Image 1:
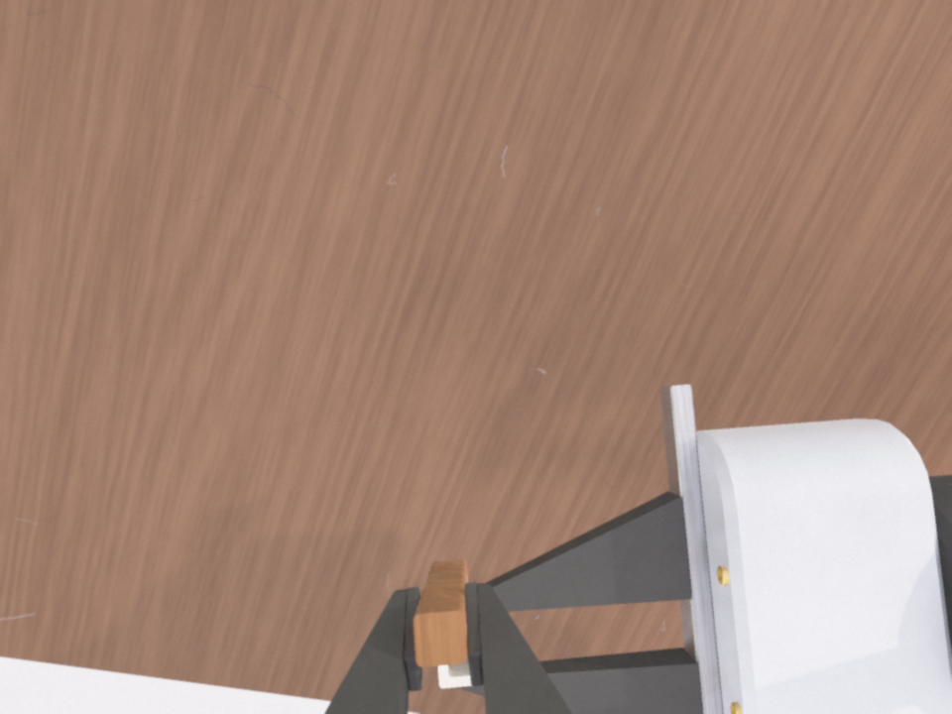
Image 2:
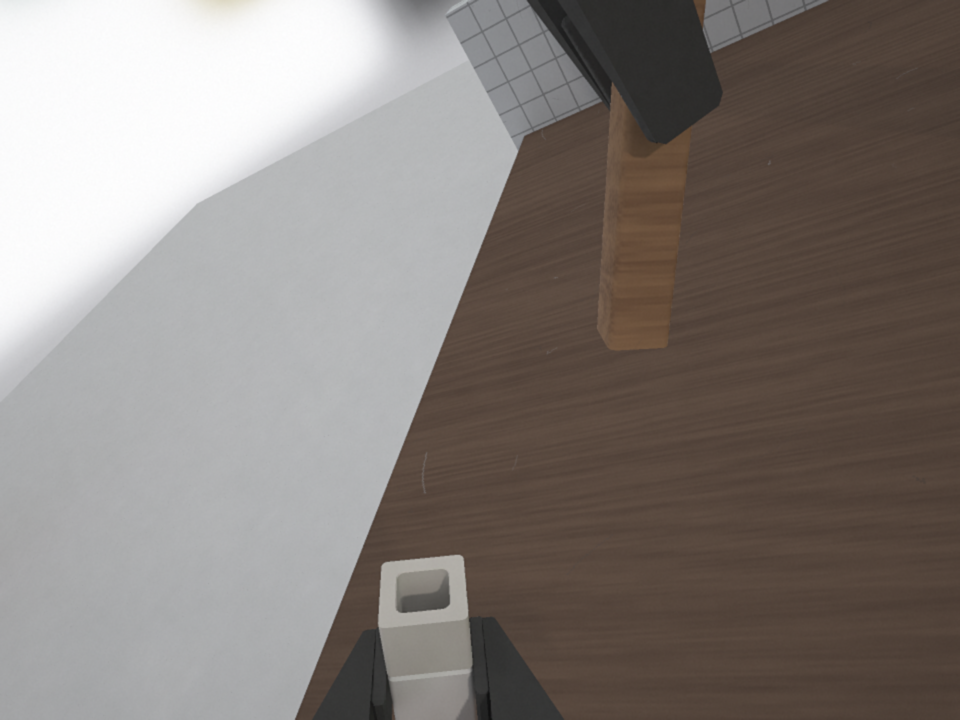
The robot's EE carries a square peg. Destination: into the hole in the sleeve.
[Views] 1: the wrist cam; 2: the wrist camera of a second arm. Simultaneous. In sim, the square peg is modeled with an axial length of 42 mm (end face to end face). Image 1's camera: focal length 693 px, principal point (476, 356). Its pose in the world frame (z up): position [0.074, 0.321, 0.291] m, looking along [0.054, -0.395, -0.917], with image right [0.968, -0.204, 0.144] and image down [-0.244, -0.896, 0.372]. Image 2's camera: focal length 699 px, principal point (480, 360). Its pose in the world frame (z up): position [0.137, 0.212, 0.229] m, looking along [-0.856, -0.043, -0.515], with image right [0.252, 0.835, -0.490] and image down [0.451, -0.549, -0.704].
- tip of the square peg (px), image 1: (449, 579)
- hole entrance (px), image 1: (462, 660)
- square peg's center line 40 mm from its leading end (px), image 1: (440, 635)
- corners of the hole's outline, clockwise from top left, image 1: (446, 646), (476, 643), (479, 674), (448, 677)
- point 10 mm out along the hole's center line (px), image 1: (463, 675)
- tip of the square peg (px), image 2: (631, 336)
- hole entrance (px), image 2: (422, 589)
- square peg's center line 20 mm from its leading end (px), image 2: (645, 175)
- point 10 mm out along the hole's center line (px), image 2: (416, 538)
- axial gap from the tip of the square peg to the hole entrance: 38.7 mm
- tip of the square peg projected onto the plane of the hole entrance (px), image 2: (619, 563)
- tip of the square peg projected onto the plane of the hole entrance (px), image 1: (450, 543)
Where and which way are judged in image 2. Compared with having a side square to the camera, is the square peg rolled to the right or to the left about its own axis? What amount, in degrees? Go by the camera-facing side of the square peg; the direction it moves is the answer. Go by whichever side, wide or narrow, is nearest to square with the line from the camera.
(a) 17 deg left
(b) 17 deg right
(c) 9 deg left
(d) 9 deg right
b
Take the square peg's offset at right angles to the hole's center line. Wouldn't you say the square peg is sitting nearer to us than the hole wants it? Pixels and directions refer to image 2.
No
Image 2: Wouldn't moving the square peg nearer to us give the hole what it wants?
Yes
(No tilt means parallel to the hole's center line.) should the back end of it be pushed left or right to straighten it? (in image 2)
left
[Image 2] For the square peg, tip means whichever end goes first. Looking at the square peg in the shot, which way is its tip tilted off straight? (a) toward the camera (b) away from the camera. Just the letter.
a
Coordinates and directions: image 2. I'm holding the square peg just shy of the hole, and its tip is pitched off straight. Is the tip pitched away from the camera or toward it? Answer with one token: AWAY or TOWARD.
TOWARD
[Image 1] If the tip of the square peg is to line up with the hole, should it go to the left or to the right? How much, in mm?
right, 2.4 mm
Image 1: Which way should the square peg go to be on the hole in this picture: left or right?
right
